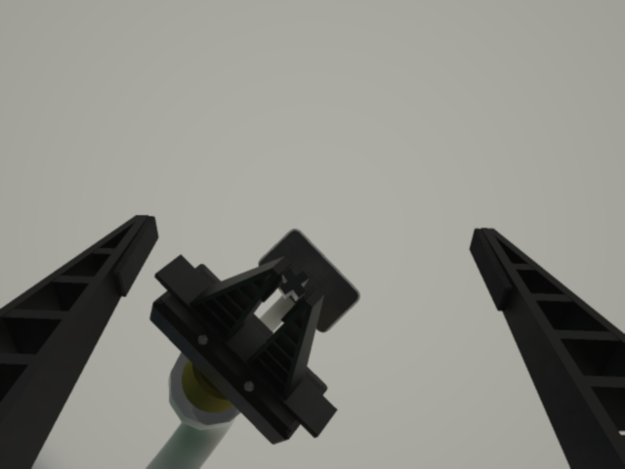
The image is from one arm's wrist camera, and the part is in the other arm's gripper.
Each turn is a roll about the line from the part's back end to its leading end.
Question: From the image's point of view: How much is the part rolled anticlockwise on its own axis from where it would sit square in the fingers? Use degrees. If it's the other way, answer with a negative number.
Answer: -12
